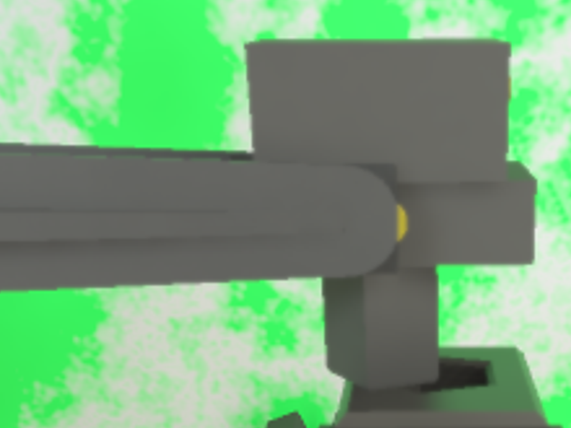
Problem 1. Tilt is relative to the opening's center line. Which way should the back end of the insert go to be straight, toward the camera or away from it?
Away from the camera, by 2.9°.

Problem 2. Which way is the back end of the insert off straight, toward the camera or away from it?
Toward the camera, by 2.9°.

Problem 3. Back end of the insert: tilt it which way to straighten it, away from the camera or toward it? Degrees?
Away from the camera, 2.9°

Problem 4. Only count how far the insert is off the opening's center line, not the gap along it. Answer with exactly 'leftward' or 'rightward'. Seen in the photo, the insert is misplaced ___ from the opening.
leftward

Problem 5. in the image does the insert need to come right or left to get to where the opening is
right

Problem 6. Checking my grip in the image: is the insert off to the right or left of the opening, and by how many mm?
Left, 8.9 mm
